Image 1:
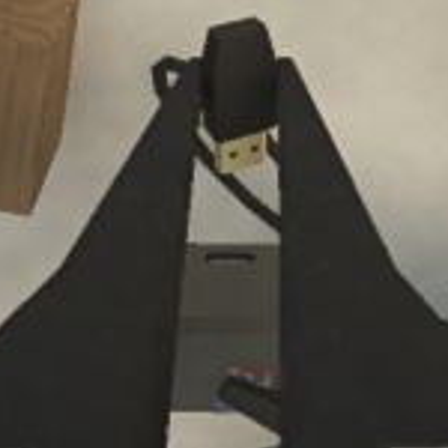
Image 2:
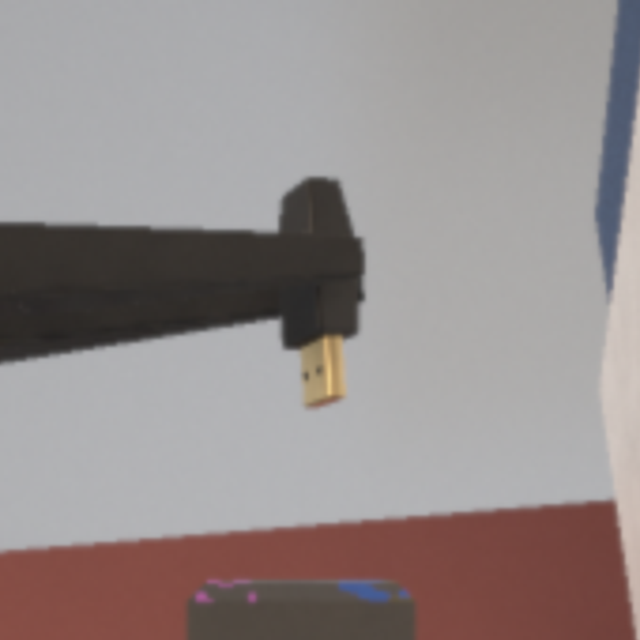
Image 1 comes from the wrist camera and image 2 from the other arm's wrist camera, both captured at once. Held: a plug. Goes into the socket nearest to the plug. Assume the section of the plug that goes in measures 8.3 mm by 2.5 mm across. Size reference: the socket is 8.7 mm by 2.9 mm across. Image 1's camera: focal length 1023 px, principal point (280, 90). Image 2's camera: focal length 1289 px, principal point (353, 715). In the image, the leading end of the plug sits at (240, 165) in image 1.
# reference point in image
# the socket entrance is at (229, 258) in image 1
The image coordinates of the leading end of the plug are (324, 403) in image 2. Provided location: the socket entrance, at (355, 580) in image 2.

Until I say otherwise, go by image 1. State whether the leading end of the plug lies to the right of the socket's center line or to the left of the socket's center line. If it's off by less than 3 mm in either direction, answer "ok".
ok
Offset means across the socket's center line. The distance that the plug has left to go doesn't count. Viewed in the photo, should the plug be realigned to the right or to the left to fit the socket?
Left
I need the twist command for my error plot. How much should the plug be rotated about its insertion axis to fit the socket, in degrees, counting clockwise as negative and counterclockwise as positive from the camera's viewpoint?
-27°
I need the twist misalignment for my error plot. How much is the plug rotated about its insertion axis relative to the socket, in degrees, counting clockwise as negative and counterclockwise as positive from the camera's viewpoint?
27°
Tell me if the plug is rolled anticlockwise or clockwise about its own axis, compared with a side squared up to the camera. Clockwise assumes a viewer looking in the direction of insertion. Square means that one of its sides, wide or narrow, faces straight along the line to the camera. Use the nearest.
Anticlockwise
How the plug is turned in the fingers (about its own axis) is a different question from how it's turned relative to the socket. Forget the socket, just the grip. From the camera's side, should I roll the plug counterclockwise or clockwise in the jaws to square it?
clockwise
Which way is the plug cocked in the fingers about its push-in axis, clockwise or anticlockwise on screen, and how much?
anticlockwise, 27°
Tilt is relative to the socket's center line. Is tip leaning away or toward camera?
away
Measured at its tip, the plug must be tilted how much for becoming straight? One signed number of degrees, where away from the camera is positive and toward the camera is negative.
-4°
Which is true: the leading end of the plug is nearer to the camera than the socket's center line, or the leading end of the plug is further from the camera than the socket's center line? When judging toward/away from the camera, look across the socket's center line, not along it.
Nearer
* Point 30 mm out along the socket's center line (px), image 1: (229, 101)
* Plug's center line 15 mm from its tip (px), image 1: (238, 83)
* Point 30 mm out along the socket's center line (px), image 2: (355, 324)
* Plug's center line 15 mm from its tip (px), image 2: (315, 271)
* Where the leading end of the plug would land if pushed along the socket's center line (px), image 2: (325, 581)
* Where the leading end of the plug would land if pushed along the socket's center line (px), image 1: (240, 271)
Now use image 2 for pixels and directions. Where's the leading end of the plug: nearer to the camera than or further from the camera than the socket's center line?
Nearer
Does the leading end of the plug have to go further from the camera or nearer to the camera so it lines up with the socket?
Further
